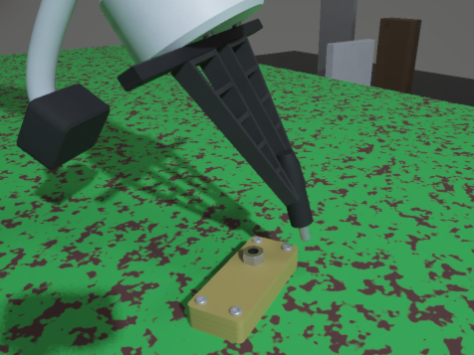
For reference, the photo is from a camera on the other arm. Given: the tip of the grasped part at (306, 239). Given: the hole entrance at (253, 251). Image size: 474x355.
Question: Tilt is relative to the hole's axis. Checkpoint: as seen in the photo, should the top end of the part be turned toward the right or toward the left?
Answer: right

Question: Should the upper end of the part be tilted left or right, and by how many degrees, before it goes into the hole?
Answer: Right, 14 degrees

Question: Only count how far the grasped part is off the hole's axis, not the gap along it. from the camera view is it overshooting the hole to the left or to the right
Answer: to the right

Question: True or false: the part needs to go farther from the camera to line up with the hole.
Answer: False

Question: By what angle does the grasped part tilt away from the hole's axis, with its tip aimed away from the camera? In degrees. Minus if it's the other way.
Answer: -1

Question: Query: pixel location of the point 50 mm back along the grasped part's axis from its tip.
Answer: (285, 155)

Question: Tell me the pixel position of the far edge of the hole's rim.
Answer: (253, 248)

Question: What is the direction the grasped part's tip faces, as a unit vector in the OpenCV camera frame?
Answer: [0.23, 0.87, 0.43]

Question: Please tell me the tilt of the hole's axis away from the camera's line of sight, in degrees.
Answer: 57°

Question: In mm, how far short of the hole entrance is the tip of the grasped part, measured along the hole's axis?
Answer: 6.7 mm

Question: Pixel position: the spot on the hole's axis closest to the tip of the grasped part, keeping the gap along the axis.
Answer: (252, 240)

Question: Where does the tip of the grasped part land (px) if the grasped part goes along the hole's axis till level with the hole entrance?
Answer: (305, 249)

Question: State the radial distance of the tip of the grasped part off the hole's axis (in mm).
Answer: 29.2 mm
